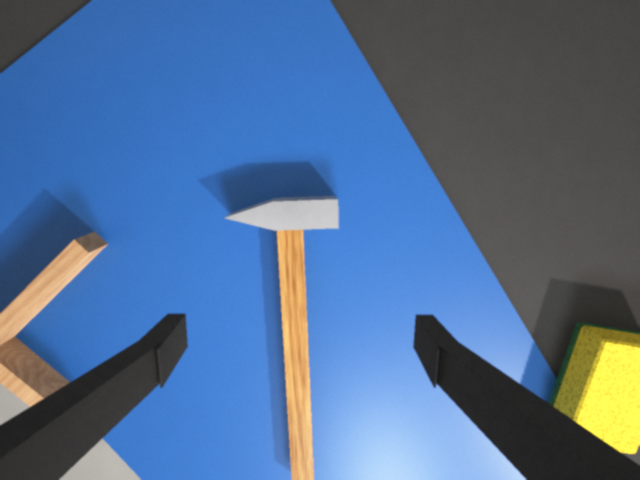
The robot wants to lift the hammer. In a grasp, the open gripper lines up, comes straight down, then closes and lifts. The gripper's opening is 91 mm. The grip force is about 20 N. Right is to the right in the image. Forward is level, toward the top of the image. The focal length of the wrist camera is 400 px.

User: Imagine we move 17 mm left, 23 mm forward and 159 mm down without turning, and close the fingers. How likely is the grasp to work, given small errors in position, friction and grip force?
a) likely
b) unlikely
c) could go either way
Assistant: c
